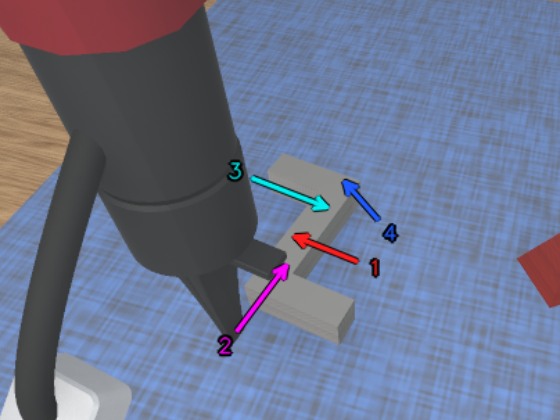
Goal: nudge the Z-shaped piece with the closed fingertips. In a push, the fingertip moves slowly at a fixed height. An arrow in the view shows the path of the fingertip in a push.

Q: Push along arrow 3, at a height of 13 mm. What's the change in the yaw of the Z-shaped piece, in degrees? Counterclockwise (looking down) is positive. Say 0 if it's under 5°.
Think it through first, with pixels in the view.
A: The push goes from (253, 178) to (326, 207).
In the view, it goes mostly right.
The center of mass is at (308, 239).
The push's line passes above the center of mass.
Pushing right, above the center of mass, turns it clockwise.
Answer: -22
